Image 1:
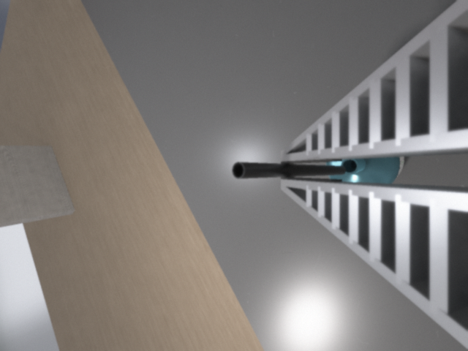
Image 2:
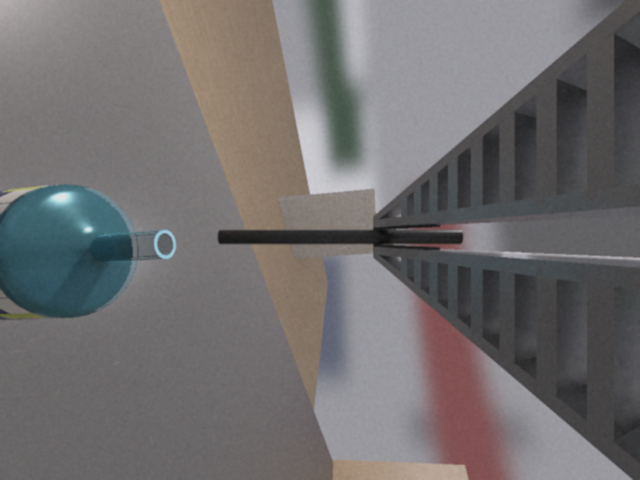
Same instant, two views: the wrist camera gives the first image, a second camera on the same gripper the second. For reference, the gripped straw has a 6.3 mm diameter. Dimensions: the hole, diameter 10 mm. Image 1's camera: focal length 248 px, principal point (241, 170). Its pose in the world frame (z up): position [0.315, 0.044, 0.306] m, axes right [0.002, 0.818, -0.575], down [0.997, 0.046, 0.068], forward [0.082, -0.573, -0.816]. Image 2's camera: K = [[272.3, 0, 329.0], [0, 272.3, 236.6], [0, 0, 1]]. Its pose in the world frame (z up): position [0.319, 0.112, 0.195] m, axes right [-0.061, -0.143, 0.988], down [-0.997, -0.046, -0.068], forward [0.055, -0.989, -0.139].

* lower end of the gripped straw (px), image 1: (341, 170)
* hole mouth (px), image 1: (349, 166)
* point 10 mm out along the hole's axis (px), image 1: (346, 166)
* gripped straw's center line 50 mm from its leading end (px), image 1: (305, 170)
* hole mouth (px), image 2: (165, 244)
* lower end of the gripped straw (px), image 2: (220, 237)
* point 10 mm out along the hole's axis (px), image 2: (186, 242)
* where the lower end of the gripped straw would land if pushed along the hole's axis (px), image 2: (165, 241)
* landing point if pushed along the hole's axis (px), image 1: (349, 168)
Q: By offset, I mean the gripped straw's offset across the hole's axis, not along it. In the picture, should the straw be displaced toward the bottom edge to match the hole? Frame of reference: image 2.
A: Yes
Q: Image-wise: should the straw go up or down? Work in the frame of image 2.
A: Down
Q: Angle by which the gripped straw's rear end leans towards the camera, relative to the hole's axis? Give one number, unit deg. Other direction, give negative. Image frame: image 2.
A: -7
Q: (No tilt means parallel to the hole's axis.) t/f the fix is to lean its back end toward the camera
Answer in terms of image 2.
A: true
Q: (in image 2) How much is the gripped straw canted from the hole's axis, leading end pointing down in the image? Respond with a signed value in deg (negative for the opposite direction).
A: -4
